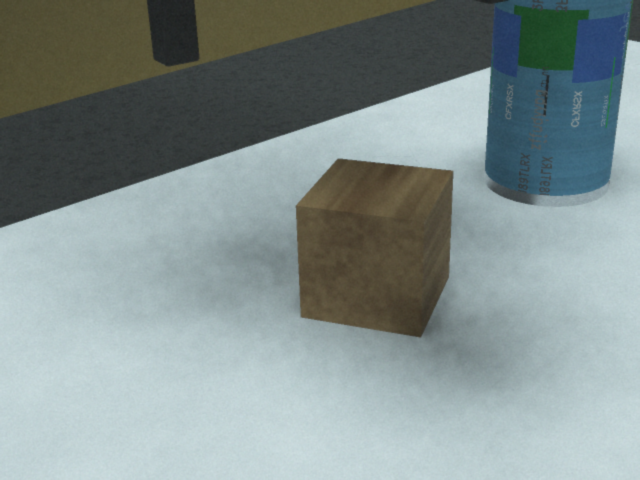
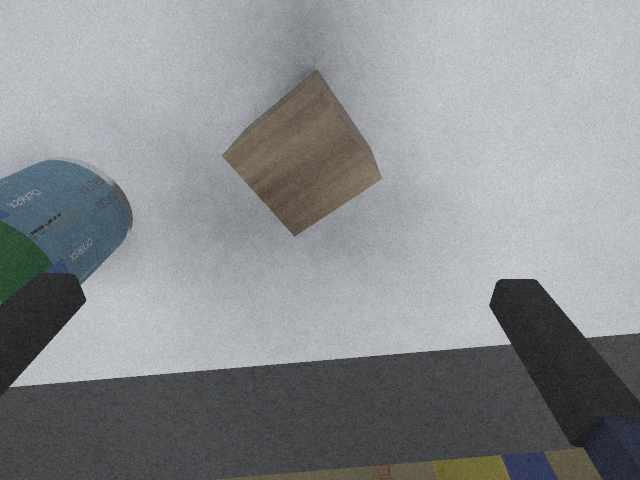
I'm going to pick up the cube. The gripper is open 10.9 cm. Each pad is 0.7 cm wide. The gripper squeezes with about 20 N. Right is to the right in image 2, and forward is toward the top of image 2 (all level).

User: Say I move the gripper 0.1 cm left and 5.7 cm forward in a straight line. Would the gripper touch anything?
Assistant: No.
